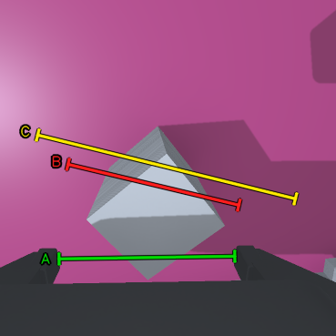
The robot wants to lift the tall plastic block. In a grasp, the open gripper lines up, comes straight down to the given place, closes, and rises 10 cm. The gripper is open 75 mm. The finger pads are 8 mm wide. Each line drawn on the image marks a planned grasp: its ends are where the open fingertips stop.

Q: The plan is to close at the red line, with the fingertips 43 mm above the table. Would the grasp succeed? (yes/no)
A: yes
